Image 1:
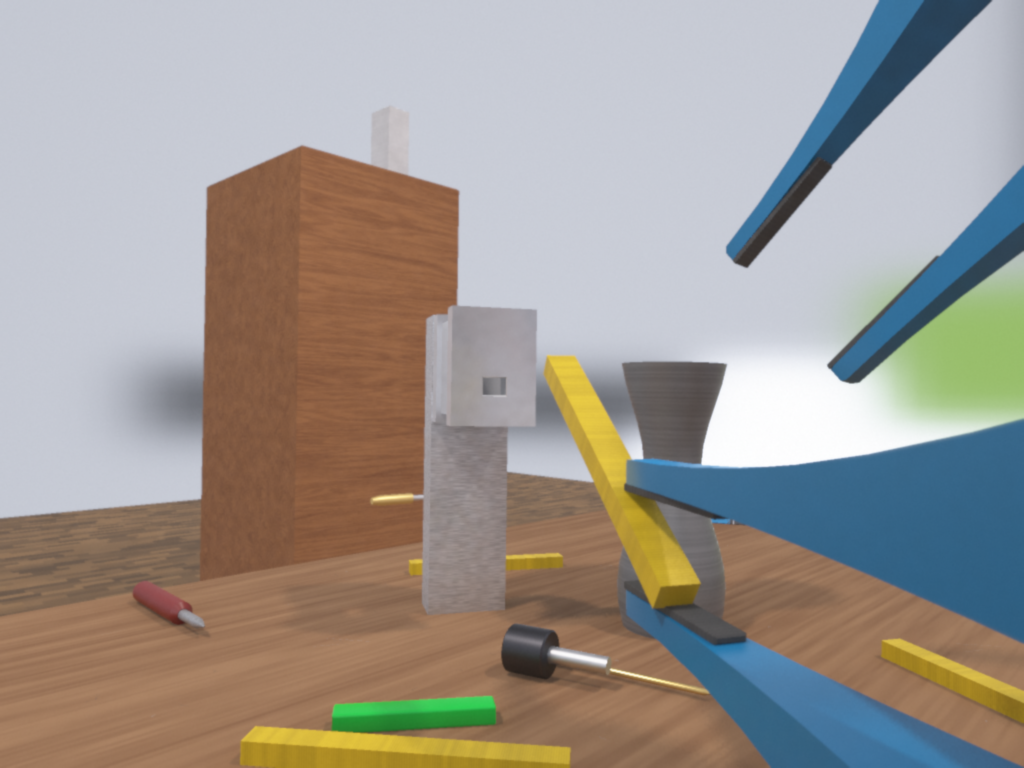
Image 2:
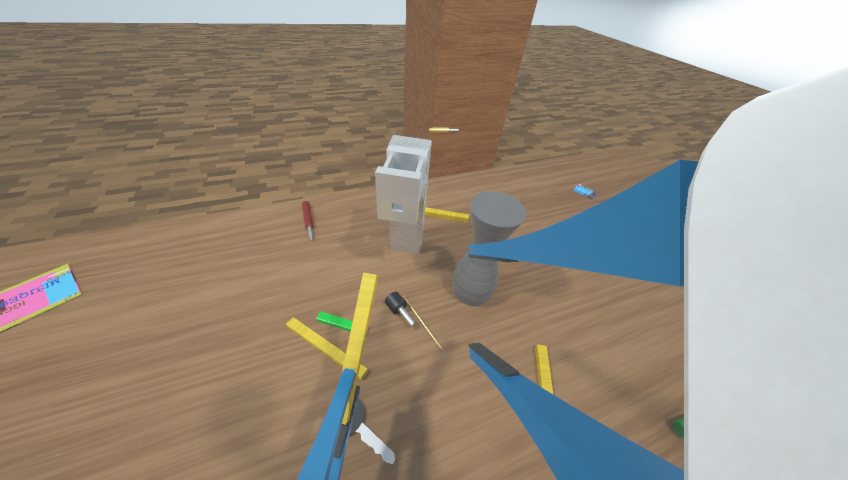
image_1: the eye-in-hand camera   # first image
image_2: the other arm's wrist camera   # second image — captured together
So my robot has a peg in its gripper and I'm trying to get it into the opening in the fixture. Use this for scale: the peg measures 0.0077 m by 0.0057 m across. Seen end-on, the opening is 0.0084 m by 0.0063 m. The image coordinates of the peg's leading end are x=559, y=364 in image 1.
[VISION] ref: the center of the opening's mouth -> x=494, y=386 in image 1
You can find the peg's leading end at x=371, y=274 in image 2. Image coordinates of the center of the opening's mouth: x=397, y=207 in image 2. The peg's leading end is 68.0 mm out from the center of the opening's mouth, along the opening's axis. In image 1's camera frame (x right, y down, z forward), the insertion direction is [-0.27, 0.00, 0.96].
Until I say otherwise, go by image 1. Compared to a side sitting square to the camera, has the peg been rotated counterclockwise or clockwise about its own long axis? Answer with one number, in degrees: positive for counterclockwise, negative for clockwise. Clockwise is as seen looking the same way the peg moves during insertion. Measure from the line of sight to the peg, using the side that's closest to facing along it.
-33
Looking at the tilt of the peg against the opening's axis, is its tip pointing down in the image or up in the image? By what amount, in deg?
up, 34 degrees
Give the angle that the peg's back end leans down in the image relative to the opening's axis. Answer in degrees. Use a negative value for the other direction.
34
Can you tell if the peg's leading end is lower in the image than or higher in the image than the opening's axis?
higher
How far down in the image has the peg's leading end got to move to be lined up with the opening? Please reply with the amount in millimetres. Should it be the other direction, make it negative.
5.5
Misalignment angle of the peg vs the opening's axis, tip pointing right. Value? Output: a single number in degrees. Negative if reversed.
1
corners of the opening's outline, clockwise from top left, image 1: x=483, y=377, x=506, y=377, x=506, y=395, x=483, y=395
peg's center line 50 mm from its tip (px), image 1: x=623, y=491
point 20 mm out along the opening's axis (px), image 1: x=509, y=386
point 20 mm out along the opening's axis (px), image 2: x=390, y=225
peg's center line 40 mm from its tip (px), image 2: x=355, y=346
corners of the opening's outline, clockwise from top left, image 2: x=391, y=203, x=402, y=205, x=402, y=211, x=391, y=210
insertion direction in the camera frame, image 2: [0.16, -0.70, 0.70]
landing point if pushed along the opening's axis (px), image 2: x=397, y=201
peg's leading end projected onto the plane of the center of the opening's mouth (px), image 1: x=495, y=371
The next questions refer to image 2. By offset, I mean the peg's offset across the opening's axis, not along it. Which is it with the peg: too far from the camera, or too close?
Too close to the camera, 5.3 mm.
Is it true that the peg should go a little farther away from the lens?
Yes
